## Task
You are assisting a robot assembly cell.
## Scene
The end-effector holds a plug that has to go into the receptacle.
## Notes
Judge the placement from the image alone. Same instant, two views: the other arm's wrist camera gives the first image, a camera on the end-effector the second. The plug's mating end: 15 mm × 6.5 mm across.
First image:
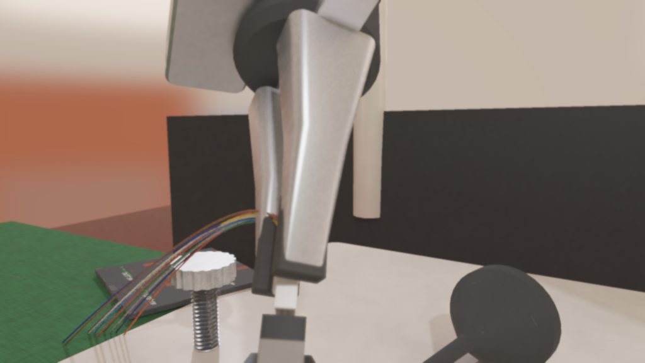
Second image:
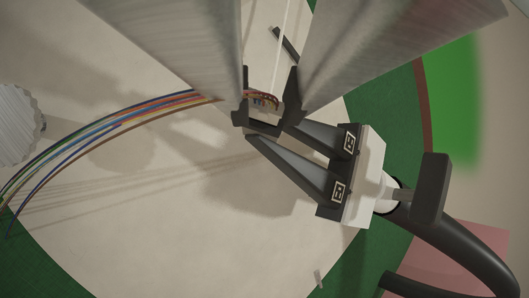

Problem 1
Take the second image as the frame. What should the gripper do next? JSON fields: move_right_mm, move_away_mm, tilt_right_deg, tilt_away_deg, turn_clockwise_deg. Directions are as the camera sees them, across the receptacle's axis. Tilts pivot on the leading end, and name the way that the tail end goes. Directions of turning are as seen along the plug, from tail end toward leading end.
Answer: {"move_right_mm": 0.0, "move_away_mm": 0.1, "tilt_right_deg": 0, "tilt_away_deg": 0, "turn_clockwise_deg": 0}
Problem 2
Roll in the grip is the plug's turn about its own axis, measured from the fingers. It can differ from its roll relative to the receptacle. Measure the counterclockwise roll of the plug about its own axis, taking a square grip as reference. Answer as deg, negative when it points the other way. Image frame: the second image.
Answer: -20
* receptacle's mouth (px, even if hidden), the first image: x=284, y=322
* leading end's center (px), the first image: x=285, y=314
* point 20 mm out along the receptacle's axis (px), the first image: x=290, y=261
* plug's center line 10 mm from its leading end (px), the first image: x=288, y=283
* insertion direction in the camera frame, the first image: [-0.05, 0.87, -0.50]
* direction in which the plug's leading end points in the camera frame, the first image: [-0.05, 0.87, -0.50]
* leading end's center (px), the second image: x=264, y=115
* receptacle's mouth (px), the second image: x=264, y=117
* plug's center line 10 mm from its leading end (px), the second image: x=265, y=108
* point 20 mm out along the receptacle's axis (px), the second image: x=266, y=101
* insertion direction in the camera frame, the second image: [-0.06, 0.20, 0.98]
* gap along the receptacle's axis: 2.7 mm
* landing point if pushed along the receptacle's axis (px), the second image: x=264, y=117
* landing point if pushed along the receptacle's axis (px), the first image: x=284, y=322
